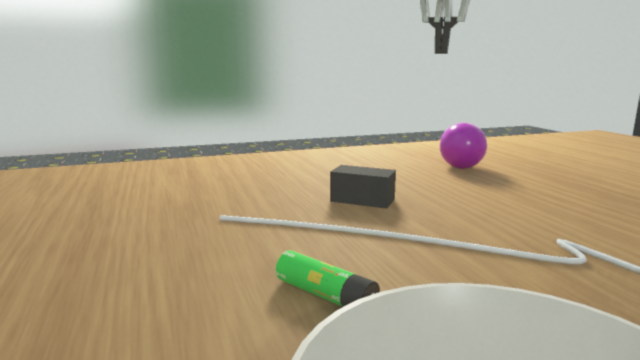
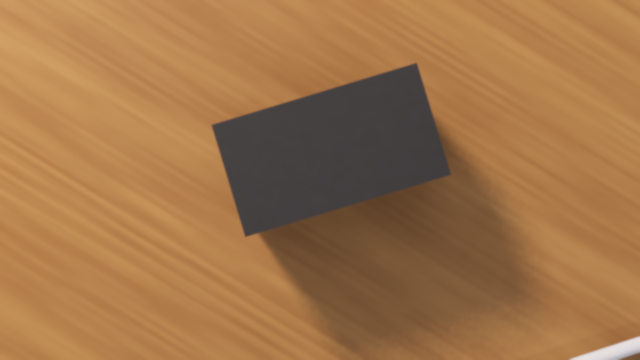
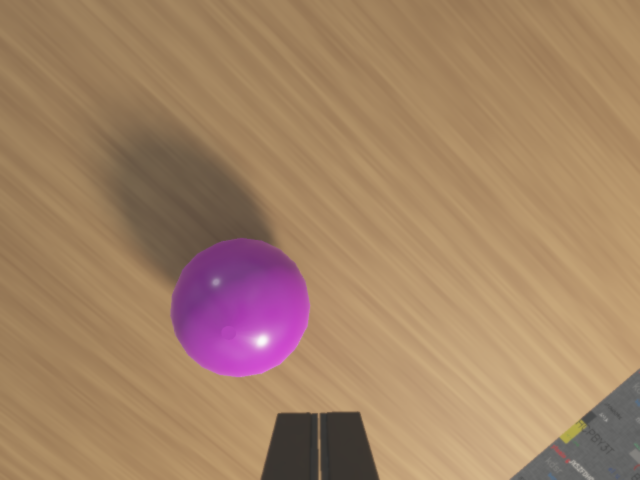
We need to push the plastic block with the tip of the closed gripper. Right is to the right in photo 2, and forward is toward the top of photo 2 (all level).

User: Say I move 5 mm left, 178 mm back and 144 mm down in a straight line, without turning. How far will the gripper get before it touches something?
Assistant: About 211 mm
